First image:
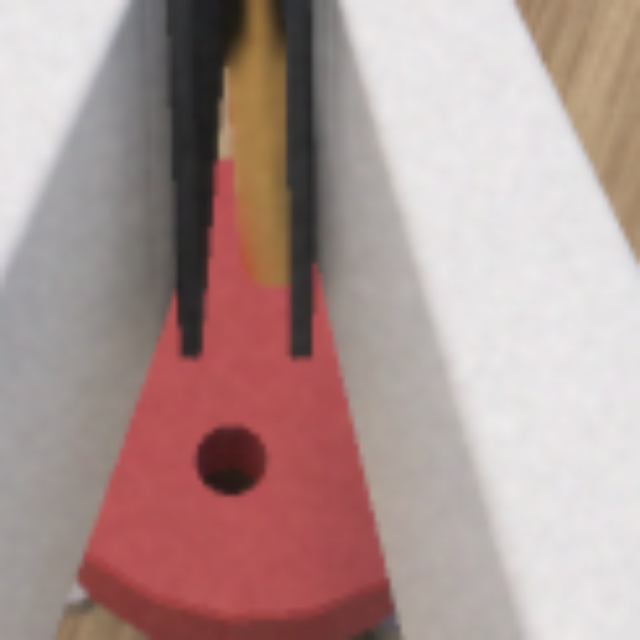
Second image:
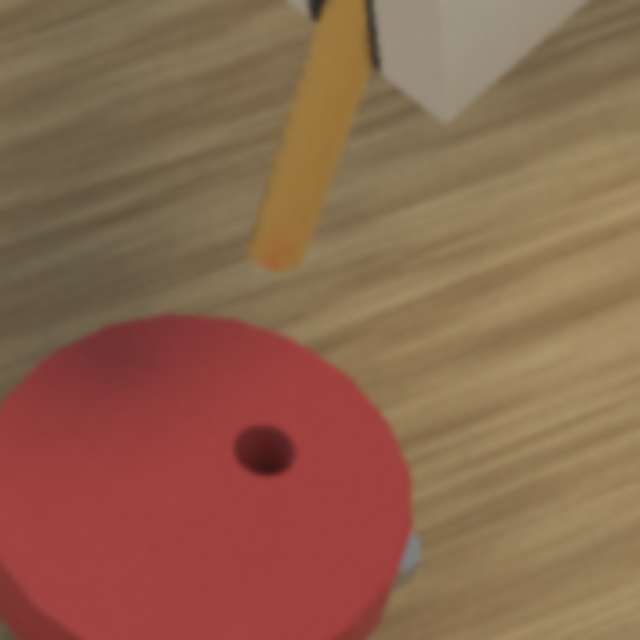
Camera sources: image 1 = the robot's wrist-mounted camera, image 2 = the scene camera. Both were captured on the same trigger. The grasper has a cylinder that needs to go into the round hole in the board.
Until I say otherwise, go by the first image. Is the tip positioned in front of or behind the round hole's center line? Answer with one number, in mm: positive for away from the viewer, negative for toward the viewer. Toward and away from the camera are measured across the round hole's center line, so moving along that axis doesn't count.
2.3

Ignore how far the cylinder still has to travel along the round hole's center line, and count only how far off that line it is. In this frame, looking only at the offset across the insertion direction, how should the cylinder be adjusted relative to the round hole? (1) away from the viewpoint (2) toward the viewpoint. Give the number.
2

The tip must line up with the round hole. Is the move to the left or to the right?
left

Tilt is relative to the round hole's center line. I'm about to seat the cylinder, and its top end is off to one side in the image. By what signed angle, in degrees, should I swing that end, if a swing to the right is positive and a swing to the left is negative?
4°

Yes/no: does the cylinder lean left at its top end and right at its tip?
yes

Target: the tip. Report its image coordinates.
(274, 255)

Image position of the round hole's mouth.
(231, 460)

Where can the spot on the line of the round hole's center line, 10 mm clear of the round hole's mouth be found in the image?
(235, 401)

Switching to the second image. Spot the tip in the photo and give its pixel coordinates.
(276, 247)

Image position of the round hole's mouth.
(264, 450)

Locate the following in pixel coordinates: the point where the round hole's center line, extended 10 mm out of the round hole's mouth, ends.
(282, 380)

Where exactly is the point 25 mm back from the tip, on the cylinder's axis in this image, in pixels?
(344, 47)

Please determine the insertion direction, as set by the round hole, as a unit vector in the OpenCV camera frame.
[-0.06, 0.60, 0.80]

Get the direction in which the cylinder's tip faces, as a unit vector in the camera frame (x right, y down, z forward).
[-0.10, 0.56, 0.82]

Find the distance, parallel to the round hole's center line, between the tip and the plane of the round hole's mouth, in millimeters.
27.8 mm

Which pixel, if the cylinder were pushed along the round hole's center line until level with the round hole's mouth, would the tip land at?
(228, 450)

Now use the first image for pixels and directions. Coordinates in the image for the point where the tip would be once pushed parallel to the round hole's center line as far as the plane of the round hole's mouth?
(260, 431)
